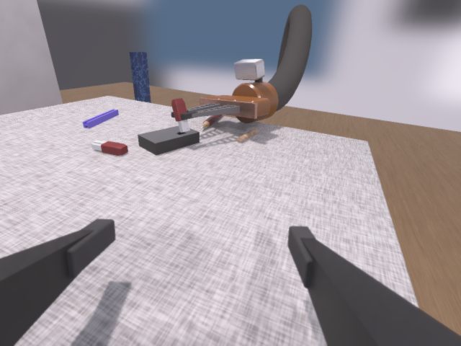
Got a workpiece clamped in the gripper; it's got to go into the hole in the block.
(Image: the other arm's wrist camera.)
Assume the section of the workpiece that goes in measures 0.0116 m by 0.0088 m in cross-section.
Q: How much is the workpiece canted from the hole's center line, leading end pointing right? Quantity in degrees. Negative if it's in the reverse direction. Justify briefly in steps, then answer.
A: Leading end at [185, 131]
30 mm back along its center line: [179, 108]
If it were straight, that would be at [184, 109]
The difference has a component of 5.3 px left
At about 0.79 px/mm, that's 5.3 / 0.79 = 6.7 mm
Its rear end leans asin(6.7 / 30) = 13° that way, so its leading end points right
Answer: 13
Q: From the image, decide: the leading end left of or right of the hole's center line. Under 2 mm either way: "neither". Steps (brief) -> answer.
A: Leading end at [185, 131], hole at [181, 133]
Gap along the axis ≈ 5.2 mm
Pushed straight in, it lands at [185, 135]
Its miss has a component of 4.0 px right
Scale that way ≈ 0.75 px/mm
Offset = 4.0 / 0.75 = 5.3 mm
Answer: right
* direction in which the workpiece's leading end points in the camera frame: [0.21, 0.94, 0.26]
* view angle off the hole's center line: 71°
